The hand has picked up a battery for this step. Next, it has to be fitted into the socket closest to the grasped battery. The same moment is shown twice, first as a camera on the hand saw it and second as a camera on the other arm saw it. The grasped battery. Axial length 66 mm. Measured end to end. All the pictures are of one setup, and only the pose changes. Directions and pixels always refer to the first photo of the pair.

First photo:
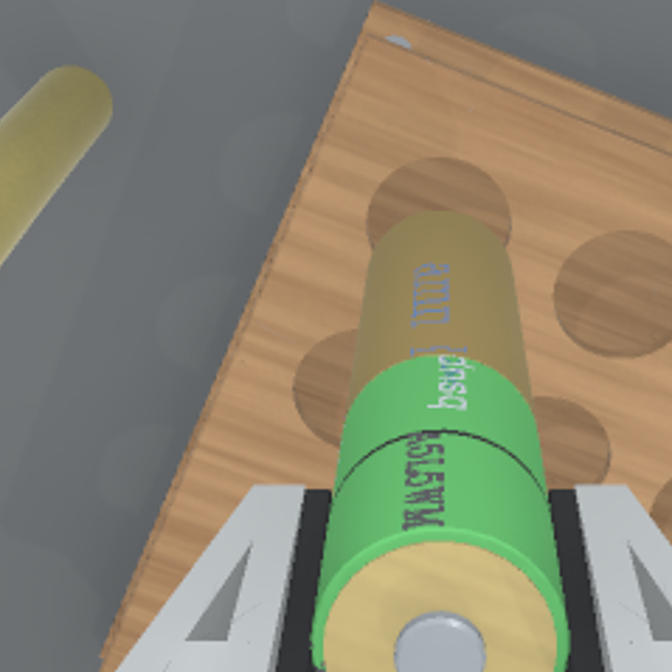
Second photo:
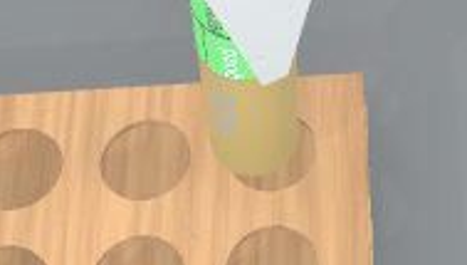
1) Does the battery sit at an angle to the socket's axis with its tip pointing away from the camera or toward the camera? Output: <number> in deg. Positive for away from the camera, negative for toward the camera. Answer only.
5

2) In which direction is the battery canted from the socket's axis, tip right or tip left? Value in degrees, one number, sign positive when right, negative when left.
0

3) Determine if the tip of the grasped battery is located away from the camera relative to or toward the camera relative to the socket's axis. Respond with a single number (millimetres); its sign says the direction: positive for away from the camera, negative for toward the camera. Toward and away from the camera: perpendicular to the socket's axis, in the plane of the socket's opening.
2.9

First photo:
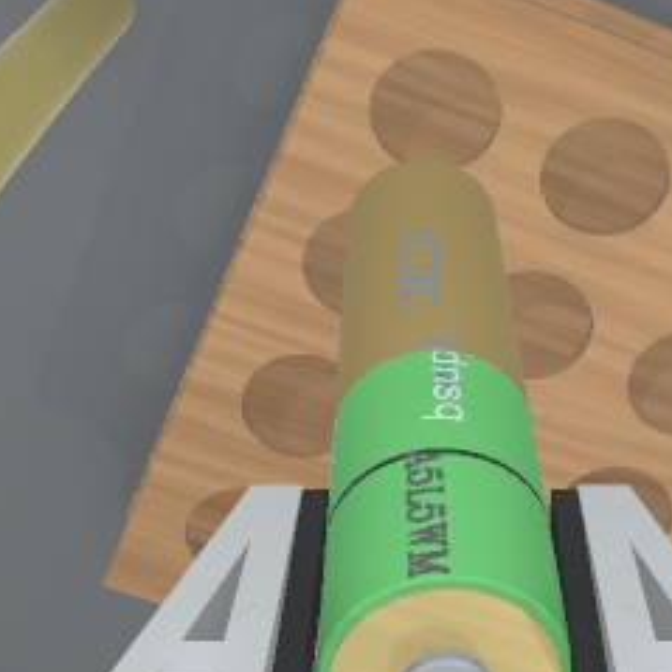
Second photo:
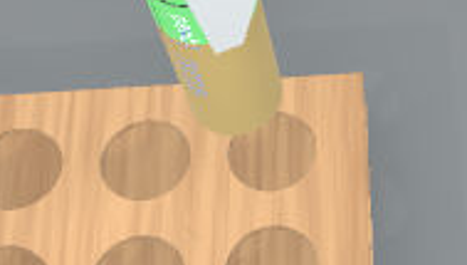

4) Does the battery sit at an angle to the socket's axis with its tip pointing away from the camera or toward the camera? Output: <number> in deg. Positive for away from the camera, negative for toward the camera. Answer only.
-1

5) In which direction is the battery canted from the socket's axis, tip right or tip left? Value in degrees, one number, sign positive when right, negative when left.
-2

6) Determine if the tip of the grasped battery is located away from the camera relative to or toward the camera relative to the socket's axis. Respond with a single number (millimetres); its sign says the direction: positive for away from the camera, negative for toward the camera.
3.9
